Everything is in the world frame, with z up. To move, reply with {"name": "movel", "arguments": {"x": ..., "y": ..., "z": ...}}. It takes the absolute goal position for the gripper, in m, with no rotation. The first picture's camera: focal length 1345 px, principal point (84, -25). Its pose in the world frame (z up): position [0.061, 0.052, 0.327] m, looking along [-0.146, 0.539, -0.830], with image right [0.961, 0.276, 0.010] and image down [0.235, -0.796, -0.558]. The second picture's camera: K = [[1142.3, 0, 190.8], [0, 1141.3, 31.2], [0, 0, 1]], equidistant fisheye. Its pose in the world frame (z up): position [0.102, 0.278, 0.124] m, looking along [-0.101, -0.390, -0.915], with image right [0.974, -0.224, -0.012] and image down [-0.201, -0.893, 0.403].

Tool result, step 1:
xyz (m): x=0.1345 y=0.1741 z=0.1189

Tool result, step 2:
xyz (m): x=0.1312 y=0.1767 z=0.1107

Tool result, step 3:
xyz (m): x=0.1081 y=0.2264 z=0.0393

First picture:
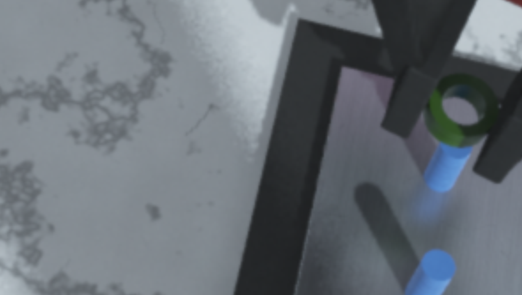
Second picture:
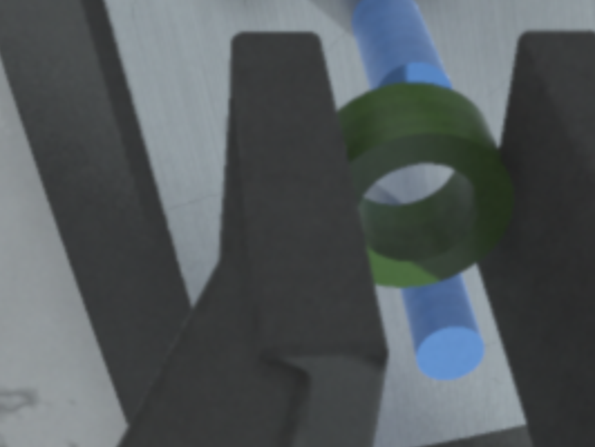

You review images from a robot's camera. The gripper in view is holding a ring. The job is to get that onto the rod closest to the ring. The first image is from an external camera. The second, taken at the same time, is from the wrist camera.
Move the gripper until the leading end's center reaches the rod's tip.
{"name": "movel", "arguments": {"x": 0.1110, "y": 0.2255, "z": 0.0276}}
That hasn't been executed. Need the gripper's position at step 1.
x=0.1345 y=0.1741 z=0.1189
